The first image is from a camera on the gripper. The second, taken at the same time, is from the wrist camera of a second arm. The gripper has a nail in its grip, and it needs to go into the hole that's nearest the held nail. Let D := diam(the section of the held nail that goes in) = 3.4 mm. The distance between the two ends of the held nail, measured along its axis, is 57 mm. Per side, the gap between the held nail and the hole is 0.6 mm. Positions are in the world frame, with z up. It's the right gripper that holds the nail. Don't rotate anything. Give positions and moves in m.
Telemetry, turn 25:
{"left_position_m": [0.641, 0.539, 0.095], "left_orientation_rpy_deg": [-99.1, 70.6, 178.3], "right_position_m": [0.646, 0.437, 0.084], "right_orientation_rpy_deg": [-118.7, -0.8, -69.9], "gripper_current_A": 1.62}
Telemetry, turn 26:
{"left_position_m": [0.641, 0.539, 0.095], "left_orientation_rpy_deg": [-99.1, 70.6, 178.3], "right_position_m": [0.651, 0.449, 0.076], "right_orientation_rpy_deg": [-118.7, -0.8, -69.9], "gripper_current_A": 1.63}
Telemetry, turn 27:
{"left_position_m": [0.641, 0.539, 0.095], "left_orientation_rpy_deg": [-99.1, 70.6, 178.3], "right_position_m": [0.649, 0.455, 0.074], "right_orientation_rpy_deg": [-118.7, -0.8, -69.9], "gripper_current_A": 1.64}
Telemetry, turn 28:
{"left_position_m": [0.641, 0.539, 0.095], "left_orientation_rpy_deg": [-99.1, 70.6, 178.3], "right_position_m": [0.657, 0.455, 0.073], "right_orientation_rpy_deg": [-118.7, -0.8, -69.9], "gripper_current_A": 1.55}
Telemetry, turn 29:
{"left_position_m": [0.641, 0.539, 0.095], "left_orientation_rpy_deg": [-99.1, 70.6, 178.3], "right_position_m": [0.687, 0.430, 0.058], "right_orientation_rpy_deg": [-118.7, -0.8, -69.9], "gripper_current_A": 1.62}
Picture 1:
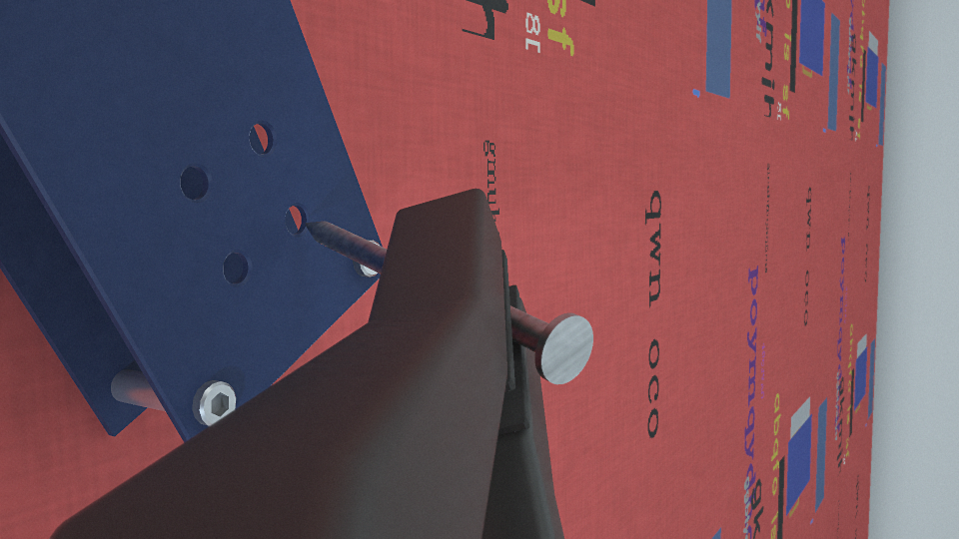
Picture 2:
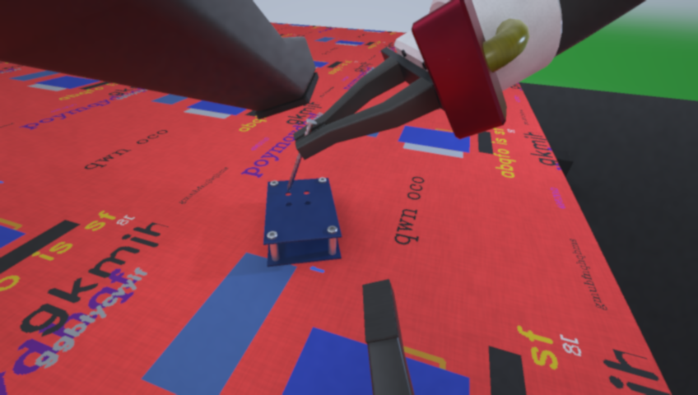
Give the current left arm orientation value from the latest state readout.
[-99.1, 70.6, 178.3]
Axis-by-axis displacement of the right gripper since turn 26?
[0.036, -0.019, -0.018]
